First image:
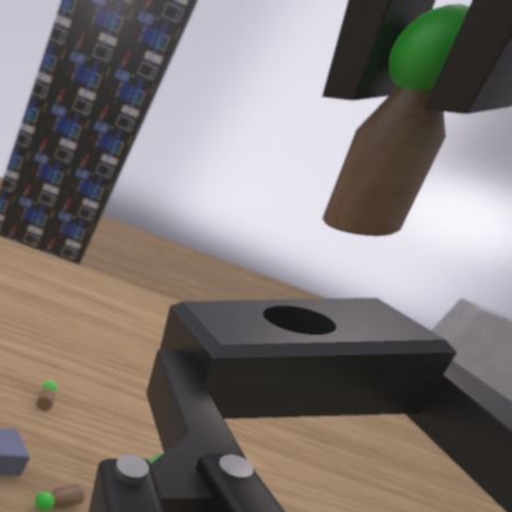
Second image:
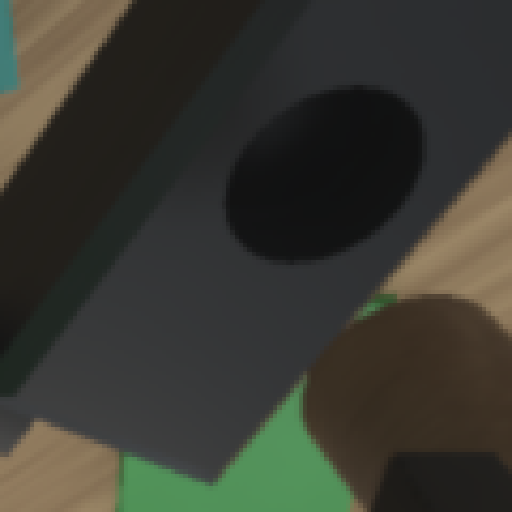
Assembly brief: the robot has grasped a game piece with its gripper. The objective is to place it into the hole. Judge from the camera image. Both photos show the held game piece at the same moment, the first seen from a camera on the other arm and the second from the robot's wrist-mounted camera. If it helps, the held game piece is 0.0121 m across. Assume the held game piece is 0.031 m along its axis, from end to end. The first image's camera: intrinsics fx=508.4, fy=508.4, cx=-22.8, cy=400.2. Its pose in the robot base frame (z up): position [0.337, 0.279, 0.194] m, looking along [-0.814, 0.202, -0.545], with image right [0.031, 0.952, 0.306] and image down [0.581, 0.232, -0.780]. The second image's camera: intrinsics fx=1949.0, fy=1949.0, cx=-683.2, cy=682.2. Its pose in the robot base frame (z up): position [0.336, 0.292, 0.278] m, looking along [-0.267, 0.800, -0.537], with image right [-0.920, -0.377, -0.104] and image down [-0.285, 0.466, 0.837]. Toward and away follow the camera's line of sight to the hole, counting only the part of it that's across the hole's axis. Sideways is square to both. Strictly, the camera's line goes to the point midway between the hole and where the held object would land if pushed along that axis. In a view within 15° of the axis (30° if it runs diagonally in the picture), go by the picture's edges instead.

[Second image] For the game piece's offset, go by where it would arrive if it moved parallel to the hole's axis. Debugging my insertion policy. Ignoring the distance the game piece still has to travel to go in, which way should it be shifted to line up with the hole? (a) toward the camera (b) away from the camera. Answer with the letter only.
a

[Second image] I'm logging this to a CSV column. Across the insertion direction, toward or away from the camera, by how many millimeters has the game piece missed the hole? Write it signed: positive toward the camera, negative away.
-2.1

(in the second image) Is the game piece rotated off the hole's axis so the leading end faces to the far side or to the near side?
far side

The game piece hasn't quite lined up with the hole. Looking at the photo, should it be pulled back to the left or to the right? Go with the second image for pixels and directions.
It should be pulled back to the right.

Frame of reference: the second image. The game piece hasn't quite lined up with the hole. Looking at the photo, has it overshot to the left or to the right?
It has overshot to the left.
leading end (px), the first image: (359, 225)
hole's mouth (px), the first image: (298, 319)
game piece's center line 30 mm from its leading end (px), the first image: (450, 15)
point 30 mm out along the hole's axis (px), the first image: (365, 154)
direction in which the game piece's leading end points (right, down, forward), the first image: [0.02, 0.79, 0.61]
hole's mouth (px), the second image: (324, 177)
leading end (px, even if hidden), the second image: (398, 377)
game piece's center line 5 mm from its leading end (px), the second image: (433, 419)
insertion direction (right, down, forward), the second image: [-0.02, -0.65, 0.76]
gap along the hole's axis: 18.3 mm
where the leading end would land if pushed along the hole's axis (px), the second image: (284, 237)
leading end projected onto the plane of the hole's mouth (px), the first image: (319, 317)
